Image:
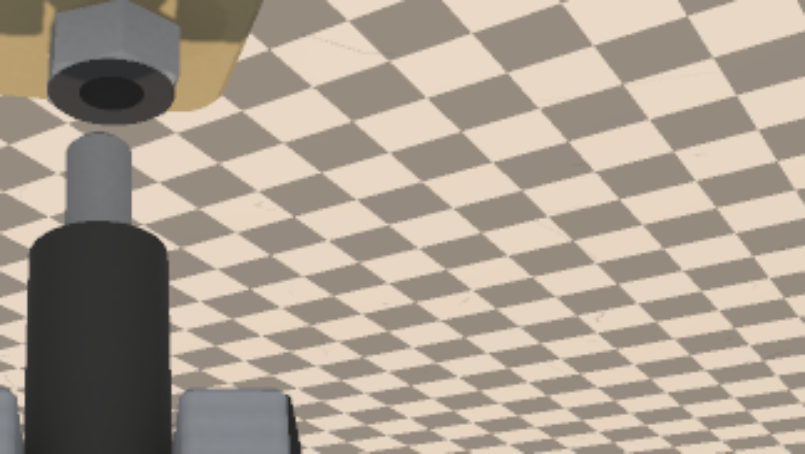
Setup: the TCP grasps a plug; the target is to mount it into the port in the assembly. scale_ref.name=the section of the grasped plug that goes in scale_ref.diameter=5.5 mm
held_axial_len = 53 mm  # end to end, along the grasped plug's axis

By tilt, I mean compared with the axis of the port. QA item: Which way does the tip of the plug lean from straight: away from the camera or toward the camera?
The tip leans 7° away from the camera.
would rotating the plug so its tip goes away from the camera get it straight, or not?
no
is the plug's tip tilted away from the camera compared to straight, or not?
yes
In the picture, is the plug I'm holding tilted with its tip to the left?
Yes
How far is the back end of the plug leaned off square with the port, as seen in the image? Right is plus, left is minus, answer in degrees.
2°
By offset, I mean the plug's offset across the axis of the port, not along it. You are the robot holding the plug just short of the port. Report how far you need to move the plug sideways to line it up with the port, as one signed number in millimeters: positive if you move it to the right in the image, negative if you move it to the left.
+0.9 mm
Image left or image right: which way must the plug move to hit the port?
Image right
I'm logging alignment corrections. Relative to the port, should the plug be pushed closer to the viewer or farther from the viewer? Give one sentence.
It should be pushed farther from the viewer.
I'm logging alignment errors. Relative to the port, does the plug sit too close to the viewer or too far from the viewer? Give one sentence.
It sits too close to the viewer.
